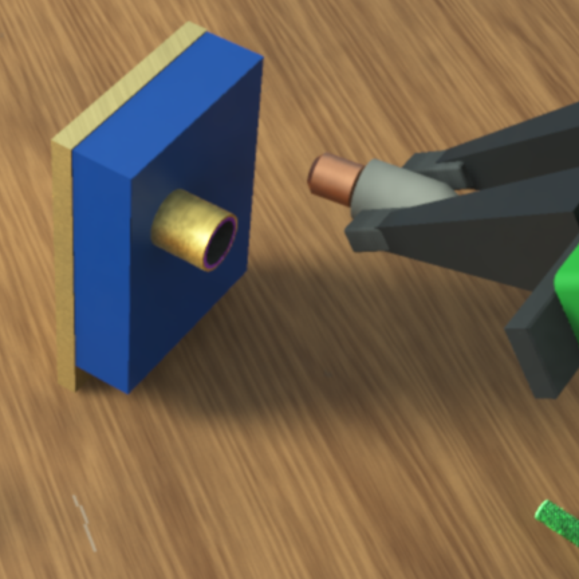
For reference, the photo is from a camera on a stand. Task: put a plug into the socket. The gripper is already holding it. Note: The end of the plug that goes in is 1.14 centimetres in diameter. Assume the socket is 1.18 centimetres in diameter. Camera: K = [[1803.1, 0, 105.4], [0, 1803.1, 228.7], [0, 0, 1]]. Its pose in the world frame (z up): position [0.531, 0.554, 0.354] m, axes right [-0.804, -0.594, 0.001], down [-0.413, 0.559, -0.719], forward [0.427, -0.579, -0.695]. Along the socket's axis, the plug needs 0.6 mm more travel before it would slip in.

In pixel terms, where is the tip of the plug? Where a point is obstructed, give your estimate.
(313, 171)
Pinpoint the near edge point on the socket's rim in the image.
(211, 239)
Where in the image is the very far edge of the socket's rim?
(228, 246)
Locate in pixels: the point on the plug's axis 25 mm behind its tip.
(404, 203)
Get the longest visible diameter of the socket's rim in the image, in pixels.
49 px
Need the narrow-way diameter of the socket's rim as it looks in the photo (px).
18 px
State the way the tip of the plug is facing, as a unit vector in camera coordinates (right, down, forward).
[-0.86, -0.34, 0.38]
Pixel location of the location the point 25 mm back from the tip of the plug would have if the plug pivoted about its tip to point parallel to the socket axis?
(399, 211)
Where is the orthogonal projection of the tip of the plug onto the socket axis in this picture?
(221, 243)
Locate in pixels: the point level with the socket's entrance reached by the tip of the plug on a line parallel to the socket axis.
(311, 170)
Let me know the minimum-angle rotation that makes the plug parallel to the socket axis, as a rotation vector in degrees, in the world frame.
[0, -1, -6]
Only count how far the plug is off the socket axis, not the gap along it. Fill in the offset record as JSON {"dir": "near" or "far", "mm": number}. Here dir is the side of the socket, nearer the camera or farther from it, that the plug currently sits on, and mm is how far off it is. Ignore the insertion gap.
{"dir": "far", "mm": 34.9}
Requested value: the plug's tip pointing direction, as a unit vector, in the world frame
[0.99, 0.11, -0.02]
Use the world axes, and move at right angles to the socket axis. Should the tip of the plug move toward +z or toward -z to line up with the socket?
+z
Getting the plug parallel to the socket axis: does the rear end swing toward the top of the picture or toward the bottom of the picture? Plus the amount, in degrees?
Down, 5°
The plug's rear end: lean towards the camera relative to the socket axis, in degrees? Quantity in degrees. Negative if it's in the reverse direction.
-3
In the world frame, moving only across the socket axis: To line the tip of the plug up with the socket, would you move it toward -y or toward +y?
+y
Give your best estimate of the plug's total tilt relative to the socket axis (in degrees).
6°
